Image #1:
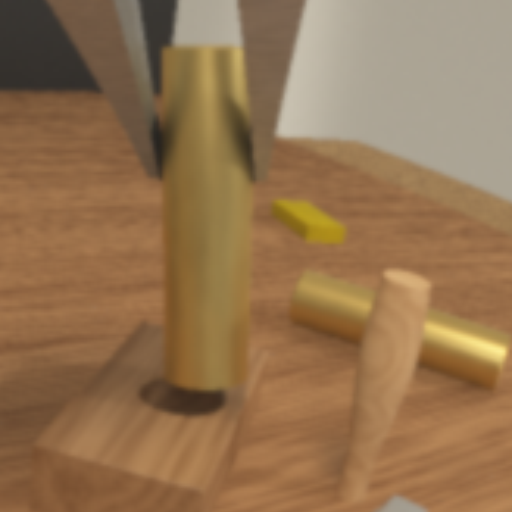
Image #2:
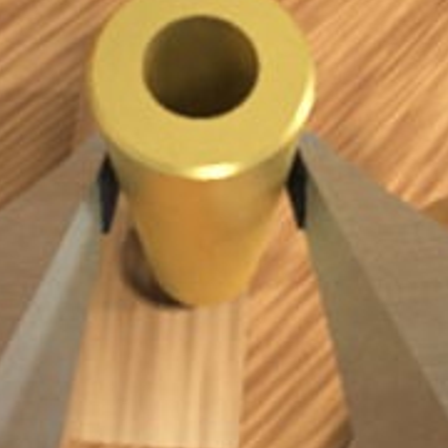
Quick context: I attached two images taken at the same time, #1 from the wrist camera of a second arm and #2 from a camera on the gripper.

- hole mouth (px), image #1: (181, 393)
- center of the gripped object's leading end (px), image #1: (205, 375)
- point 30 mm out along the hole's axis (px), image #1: (191, 322)
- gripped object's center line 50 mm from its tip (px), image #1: (207, 246)
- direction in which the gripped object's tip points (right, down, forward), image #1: [0.01, 0.94, 0.34]
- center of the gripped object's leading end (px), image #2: (204, 254)
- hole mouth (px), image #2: (172, 254)
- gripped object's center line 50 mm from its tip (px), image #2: (203, 209)
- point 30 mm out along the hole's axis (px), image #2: (184, 242)
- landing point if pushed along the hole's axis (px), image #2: (199, 258)
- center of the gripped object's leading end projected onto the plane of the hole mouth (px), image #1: (201, 398)
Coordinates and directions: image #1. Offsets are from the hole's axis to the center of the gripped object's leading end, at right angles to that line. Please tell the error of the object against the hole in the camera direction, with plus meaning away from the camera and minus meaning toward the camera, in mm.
-2 mm
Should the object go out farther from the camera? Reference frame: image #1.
Yes
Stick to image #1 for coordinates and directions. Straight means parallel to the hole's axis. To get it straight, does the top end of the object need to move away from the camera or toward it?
Toward
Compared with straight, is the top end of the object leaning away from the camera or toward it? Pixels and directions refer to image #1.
Away
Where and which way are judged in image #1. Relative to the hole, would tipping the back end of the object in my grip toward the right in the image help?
Yes
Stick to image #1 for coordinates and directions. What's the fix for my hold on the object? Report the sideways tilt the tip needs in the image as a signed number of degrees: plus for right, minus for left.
-8°
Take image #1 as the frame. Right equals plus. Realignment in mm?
-8 mm
